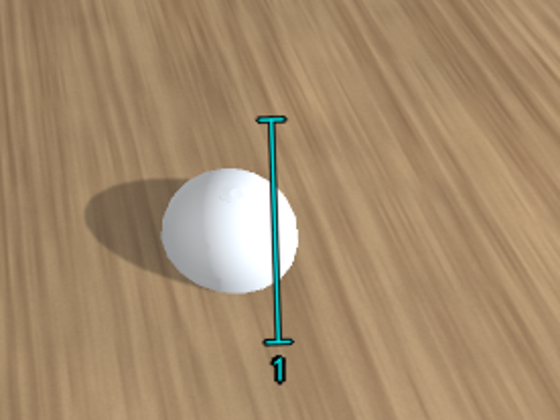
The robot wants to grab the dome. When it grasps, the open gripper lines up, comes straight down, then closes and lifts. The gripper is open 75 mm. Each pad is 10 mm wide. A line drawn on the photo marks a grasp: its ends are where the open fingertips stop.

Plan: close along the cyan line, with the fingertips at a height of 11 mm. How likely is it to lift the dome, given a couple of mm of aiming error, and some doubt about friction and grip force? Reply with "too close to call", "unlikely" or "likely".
unlikely
